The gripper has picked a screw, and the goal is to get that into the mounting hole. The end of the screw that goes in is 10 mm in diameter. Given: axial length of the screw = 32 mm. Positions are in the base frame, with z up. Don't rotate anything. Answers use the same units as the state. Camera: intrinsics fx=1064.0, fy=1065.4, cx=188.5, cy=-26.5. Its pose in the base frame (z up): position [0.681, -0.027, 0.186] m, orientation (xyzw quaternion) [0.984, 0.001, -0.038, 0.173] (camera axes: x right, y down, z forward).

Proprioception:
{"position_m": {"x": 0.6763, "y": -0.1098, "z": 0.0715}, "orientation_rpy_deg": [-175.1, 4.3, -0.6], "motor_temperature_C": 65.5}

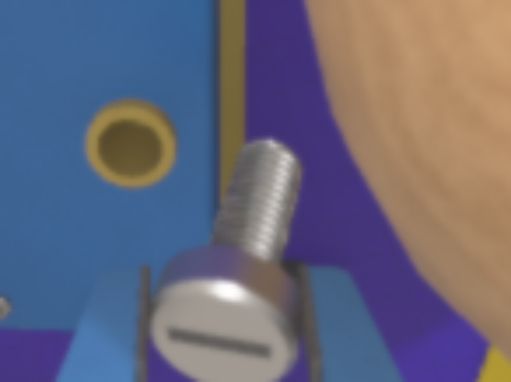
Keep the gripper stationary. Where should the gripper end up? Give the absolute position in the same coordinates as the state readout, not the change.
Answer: {"x": 0.6763, "y": -0.1098, "z": 0.0715}
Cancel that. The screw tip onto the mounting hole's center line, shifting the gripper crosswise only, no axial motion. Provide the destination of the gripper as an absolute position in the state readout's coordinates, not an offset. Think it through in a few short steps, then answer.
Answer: Now at {"x": 0.6763, "y": -0.1098, "z": 0.0715}
Move by {"x": -0.0223, "y": -0.0055, "z": 0.0000}
x: 0.6763 - 0.0223 = 0.6540
y: -0.1098 - 0.0055 = -0.1153
z: 0.0715 + 0.0000 = 0.0715
=> {"x": 0.6540, "y": -0.1153, "z": 0.0715}
